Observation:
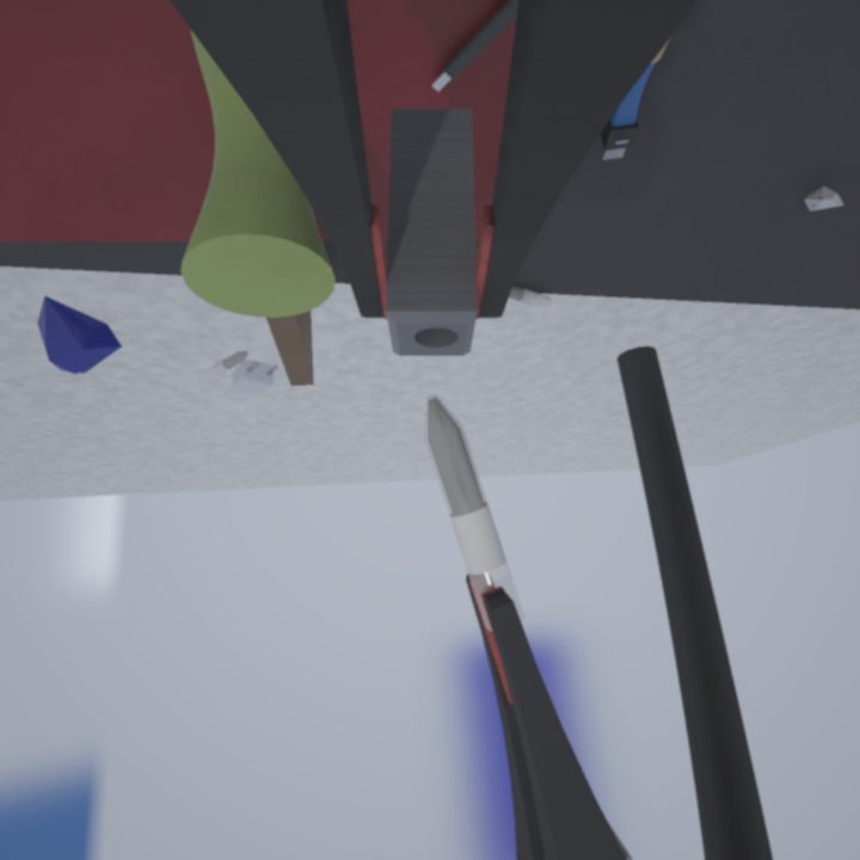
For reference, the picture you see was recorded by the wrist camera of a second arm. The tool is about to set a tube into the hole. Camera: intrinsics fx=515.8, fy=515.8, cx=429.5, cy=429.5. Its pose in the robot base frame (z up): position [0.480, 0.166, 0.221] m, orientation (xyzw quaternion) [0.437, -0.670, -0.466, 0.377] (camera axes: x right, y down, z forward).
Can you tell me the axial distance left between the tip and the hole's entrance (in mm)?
13
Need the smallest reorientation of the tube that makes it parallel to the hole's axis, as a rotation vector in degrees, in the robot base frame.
[-12, 23, -2]
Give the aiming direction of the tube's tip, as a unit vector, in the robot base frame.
[0.36, 0.11, -0.93]
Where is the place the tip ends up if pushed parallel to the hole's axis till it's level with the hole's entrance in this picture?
(431, 349)
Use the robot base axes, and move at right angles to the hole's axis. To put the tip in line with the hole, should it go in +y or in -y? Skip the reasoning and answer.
-y
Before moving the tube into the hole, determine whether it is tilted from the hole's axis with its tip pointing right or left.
Left
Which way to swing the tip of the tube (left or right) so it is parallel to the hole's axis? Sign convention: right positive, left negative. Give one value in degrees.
18
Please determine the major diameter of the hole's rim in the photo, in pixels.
44
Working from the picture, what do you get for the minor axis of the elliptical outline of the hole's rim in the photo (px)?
20
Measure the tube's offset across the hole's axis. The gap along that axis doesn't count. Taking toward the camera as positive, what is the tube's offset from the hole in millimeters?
-7 mm
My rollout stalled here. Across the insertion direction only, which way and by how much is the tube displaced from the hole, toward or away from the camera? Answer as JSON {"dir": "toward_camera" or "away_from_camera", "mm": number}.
{"dir": "away_from_camera", "mm": 7}
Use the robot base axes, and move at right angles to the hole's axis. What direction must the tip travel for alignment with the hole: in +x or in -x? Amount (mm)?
6 mm +x
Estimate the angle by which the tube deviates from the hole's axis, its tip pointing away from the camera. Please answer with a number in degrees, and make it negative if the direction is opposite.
-18
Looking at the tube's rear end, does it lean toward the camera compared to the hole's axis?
No
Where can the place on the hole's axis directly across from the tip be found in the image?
(436, 386)
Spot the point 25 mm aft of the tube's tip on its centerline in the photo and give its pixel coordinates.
(460, 485)
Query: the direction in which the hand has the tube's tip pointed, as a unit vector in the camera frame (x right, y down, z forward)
[-0.31, -0.95, -0.04]
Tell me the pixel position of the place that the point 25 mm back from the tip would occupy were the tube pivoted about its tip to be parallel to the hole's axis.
(431, 489)
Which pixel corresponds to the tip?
(431, 395)
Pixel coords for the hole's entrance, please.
(436, 338)
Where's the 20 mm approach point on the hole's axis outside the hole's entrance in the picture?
(436, 411)
